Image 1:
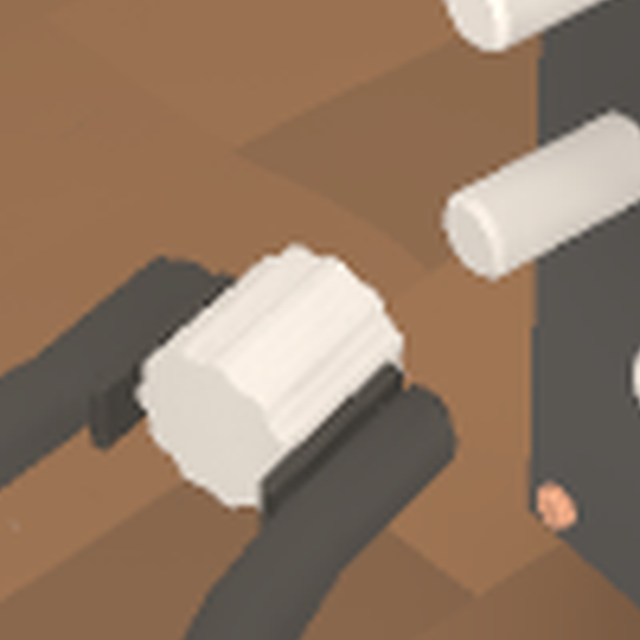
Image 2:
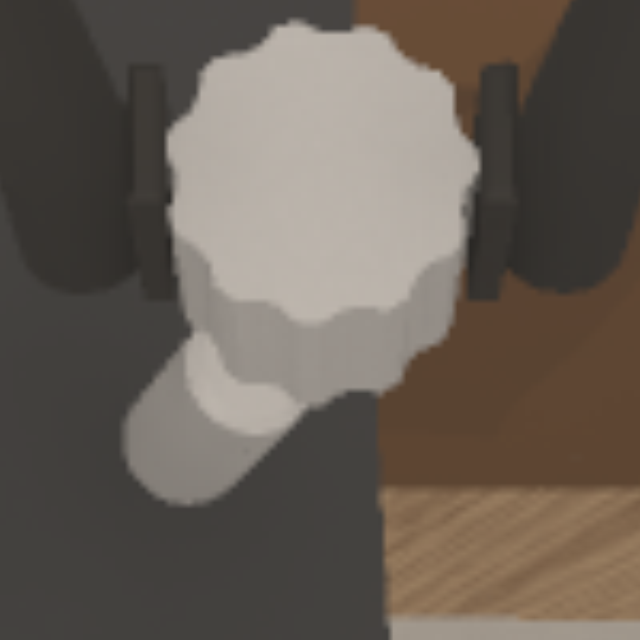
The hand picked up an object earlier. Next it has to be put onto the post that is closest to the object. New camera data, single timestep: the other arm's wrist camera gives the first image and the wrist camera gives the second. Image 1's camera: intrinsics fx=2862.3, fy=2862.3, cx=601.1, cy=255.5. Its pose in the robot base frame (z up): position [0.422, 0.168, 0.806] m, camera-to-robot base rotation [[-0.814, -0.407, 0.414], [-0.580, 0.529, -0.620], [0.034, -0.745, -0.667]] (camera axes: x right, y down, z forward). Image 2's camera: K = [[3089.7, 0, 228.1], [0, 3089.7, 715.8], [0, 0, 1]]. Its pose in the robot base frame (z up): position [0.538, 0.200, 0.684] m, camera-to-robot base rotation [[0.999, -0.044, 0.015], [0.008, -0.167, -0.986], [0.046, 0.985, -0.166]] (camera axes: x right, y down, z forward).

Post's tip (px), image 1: (468, 239)
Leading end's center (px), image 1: (331, 325)
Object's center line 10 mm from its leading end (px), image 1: (262, 387)
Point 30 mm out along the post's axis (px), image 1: (204, 380)
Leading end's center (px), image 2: (320, 265)
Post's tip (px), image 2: (255, 364)
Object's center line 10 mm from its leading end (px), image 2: (320, 212)
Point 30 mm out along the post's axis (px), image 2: (392, 210)
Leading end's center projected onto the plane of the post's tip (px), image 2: (252, 344)
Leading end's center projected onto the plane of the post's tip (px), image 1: (469, 250)
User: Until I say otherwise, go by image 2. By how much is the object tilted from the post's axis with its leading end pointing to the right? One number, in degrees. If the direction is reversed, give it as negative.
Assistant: 16
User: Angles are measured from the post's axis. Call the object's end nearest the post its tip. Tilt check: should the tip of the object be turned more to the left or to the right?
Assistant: left
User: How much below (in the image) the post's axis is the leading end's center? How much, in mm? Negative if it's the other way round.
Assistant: -1.3
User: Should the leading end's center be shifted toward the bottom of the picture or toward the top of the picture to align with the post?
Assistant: Down
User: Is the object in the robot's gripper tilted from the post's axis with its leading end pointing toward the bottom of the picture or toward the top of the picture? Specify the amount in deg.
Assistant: 1 degree up
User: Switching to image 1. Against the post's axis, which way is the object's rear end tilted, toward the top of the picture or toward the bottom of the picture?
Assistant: Down
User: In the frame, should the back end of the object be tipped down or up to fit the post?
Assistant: up
